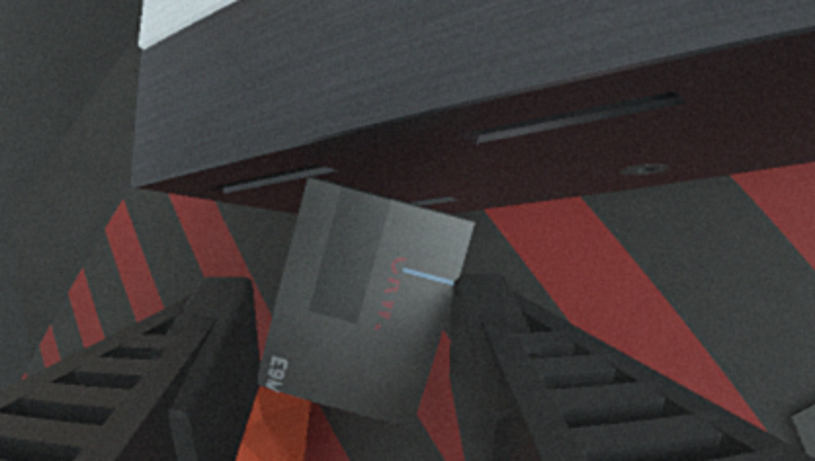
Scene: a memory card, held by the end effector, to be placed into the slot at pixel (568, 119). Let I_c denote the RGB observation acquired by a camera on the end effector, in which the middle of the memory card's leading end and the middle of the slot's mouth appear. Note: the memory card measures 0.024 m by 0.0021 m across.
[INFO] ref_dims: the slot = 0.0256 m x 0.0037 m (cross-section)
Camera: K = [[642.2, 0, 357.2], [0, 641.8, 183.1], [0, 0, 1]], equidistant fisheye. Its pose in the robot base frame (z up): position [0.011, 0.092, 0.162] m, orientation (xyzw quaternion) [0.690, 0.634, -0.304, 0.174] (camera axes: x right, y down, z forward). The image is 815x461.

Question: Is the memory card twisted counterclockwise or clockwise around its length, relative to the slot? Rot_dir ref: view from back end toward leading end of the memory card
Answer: clockwise

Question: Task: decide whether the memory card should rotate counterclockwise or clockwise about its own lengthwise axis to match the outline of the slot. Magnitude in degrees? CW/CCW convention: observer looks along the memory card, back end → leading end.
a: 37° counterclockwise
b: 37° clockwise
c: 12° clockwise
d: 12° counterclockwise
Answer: a

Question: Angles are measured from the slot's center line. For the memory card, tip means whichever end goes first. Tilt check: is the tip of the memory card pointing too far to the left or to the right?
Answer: right

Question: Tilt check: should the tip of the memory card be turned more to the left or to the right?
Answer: left

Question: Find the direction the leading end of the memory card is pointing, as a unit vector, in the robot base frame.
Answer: [-0.93, 0.36, 0.02]

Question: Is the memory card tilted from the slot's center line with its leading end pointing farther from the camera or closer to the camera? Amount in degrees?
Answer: 12° closer

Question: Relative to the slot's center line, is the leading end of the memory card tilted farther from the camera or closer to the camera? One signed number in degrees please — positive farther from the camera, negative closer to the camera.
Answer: -12

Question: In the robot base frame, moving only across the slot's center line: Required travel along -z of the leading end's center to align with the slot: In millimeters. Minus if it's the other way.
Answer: -4

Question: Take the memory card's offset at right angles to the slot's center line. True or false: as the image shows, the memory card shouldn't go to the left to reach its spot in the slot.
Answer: True

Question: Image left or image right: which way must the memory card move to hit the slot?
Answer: Image right

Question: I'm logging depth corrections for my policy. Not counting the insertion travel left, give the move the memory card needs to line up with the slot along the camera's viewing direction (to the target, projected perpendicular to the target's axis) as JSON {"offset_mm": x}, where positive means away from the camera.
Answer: {"offset_mm": -17}

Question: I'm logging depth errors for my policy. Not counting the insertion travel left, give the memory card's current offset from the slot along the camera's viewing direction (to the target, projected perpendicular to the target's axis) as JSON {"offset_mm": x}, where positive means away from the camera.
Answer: {"offset_mm": 17}

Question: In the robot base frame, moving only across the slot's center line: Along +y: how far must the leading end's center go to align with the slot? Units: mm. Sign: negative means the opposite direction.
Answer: 28

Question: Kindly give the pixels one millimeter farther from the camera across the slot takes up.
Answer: 2.8

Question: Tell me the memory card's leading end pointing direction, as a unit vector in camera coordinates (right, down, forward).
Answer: [0.26, -0.96, -0.06]

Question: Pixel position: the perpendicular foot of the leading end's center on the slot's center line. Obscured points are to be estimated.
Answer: x=572, y=162
